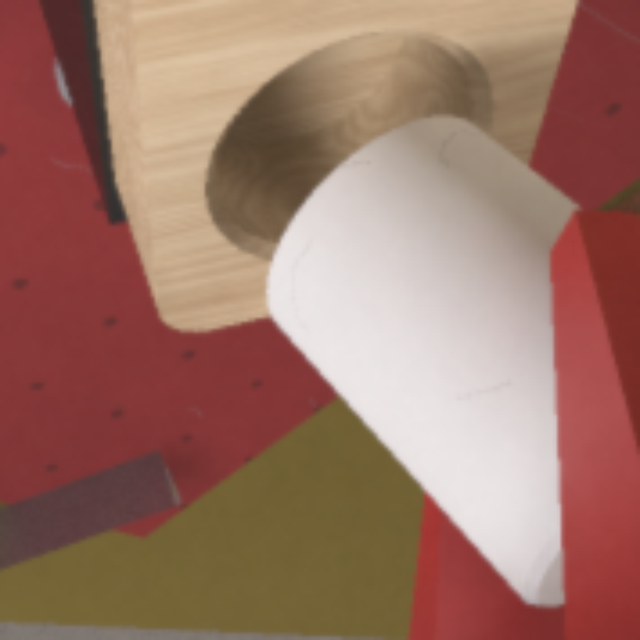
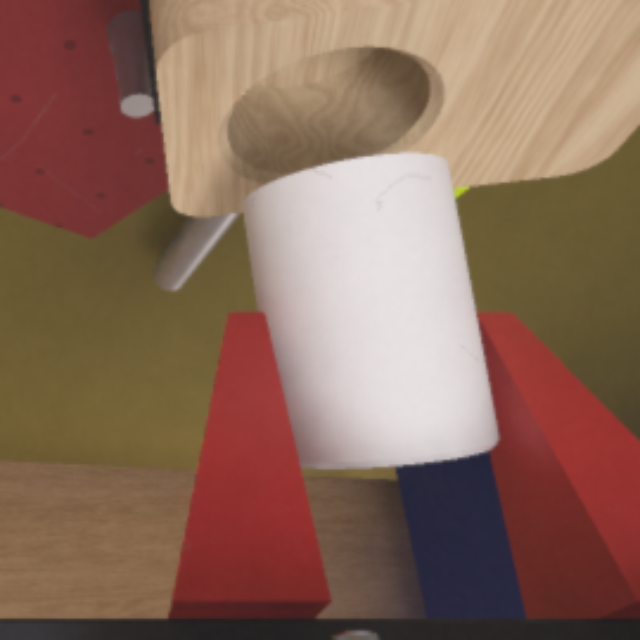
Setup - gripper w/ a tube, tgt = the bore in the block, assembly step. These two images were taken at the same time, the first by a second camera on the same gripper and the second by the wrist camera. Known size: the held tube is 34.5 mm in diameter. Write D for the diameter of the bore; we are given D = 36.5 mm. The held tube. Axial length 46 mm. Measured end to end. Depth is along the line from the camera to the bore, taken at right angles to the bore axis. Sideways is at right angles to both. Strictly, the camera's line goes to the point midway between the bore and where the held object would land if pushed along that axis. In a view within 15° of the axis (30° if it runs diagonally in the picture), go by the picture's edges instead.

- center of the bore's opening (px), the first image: [350, 158]
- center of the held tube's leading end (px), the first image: [380, 234]
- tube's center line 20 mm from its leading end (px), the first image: [489, 336]
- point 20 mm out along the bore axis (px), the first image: [408, 265]
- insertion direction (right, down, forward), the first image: [-0.24, -0.76, 0.61]
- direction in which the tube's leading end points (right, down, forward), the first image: [-0.49, -0.64, 0.58]
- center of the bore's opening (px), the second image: [327, 127]
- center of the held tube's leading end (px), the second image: [341, 188]
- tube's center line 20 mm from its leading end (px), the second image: [359, 301]
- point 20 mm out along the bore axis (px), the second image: [347, 221]
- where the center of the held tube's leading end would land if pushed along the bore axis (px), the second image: [327, 123]
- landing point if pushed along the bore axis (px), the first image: [341, 161]

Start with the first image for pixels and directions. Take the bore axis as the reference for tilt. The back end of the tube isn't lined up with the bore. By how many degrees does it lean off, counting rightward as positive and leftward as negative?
+15.4°

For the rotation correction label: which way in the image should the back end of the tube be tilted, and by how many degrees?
Left, 15.4°

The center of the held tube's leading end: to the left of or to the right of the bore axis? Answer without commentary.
left

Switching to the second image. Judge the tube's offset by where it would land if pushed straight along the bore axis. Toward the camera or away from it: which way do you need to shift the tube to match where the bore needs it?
Away

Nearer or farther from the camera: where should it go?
farther

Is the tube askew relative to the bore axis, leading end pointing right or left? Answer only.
right

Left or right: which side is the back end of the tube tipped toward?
Left
